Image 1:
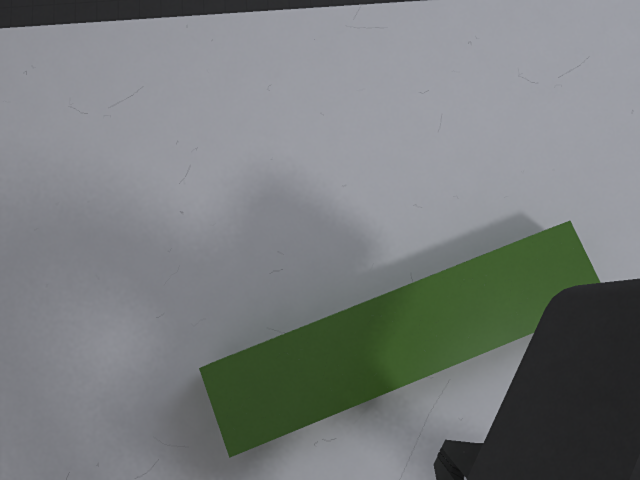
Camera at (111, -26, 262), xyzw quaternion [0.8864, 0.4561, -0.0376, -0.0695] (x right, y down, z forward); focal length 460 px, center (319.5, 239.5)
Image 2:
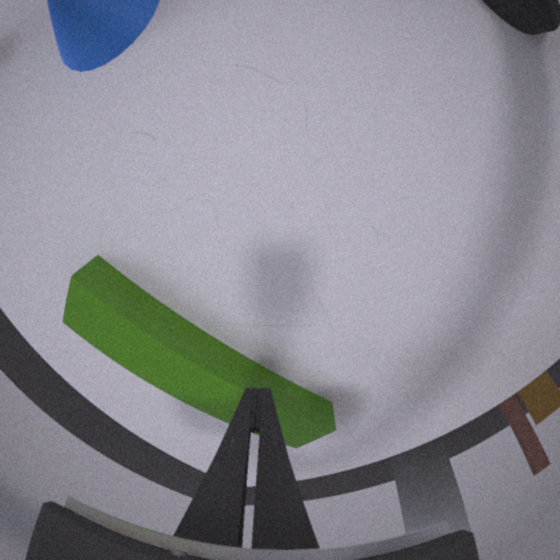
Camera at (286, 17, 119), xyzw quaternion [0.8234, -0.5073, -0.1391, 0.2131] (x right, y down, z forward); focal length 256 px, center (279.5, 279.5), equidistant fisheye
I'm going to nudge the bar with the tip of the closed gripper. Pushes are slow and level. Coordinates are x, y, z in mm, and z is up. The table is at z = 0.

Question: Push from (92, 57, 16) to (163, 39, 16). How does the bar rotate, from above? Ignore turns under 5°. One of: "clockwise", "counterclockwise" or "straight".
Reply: clockwise
